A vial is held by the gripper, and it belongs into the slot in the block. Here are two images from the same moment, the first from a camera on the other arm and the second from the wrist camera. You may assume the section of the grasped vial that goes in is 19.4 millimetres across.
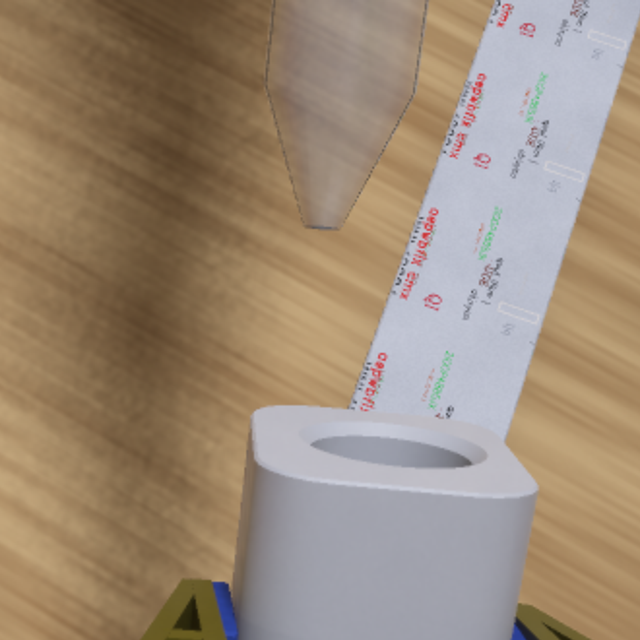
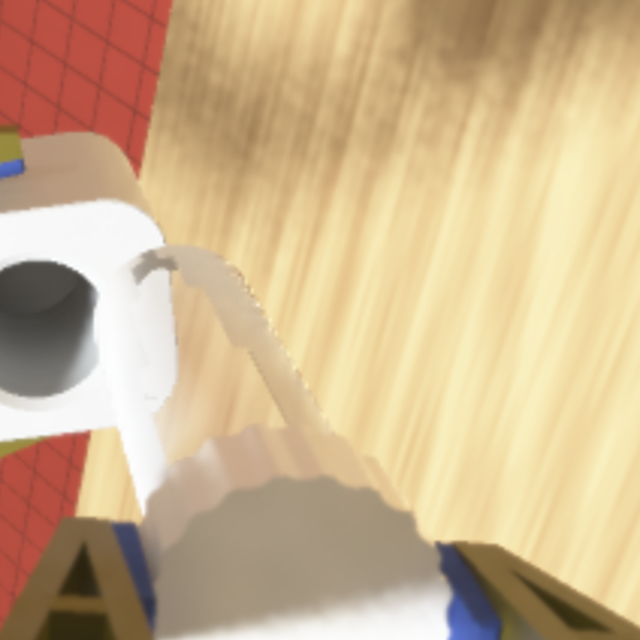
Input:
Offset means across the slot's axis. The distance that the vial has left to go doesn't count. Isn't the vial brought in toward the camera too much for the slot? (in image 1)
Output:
No
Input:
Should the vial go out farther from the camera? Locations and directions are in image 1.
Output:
No
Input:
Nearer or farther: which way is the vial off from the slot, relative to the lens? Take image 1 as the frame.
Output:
Farther
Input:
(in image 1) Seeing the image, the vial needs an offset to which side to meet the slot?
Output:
The right
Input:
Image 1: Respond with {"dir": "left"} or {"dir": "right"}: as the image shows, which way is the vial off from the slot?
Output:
{"dir": "left"}
